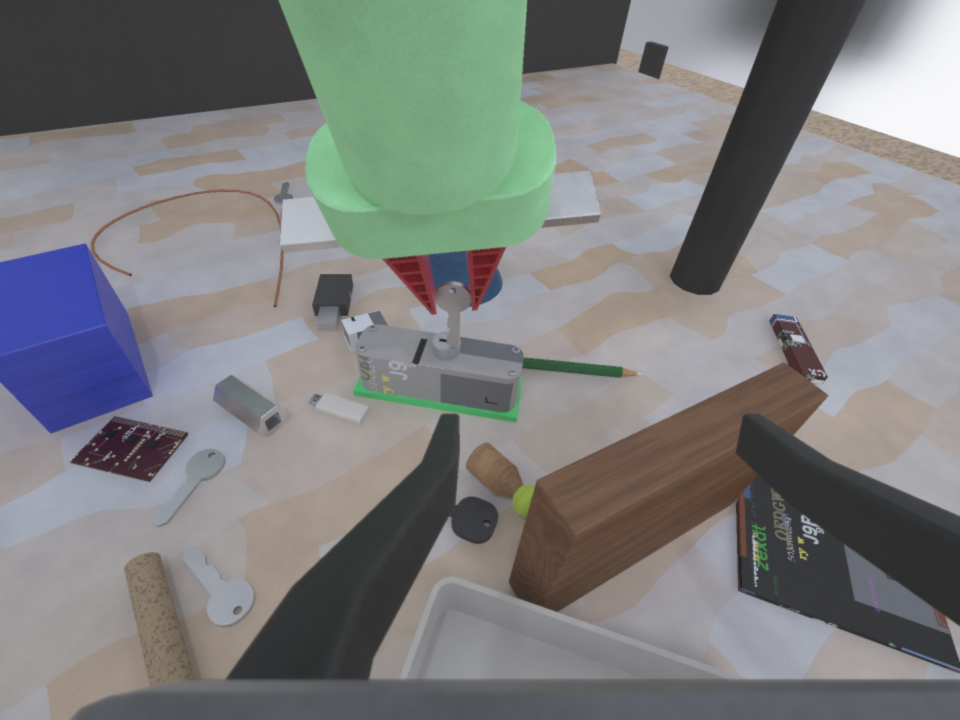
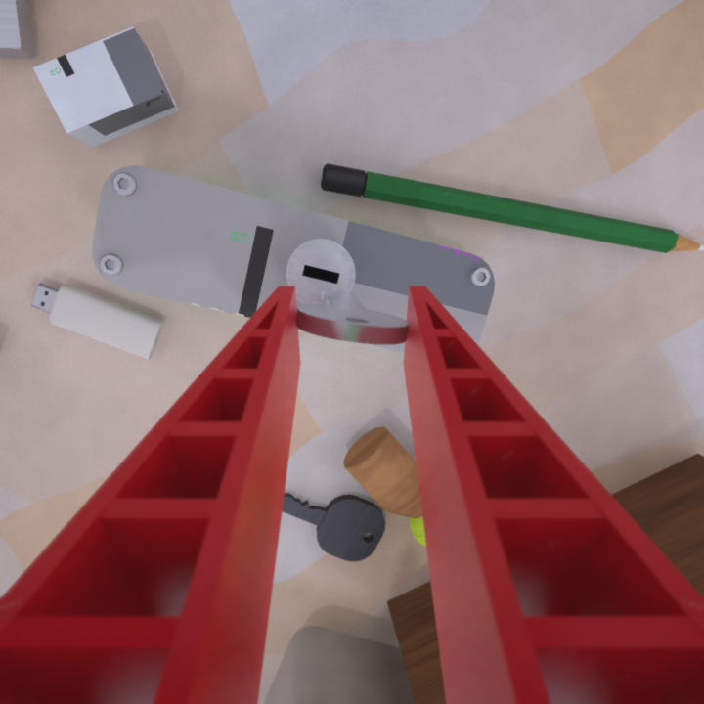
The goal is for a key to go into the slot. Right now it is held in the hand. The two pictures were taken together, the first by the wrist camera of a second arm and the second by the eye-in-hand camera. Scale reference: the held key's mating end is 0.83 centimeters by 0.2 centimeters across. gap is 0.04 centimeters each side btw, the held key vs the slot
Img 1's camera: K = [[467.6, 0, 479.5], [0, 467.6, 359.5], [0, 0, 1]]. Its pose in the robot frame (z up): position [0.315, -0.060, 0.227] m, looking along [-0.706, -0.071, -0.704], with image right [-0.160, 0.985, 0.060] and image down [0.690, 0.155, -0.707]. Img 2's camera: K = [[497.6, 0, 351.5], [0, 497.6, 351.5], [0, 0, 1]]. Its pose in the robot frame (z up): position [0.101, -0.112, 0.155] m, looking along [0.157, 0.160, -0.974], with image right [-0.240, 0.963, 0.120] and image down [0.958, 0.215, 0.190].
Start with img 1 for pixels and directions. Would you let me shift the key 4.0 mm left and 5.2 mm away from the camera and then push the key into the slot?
No. Swing the key's back end 3 degrees away from the camera, pivoting on its tip. Twist it 6 degrees clockwise, as seen from its back end. Then make that move, and slide it straight in.
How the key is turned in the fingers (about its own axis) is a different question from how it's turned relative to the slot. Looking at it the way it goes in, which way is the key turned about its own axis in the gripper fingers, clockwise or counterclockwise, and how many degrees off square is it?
8° clockwise
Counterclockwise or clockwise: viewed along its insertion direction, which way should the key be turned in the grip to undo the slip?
It should be turned counterclockwise in the grip.
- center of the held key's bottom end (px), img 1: [452, 345]
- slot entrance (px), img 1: [446, 340]
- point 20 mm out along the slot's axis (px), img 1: [446, 316]
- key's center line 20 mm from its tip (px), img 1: [453, 322]
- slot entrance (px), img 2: [321, 274]
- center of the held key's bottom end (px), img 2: [336, 295]
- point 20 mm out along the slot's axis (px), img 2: [326, 278]
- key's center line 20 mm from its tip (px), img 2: [343, 307]
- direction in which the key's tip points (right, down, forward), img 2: [-0.10, -0.23, 0.97]
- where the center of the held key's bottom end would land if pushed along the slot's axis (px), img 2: [336, 295]
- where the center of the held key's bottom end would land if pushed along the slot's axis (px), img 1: [452, 346]
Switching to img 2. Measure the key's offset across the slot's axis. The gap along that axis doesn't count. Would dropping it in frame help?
No
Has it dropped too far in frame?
Yes
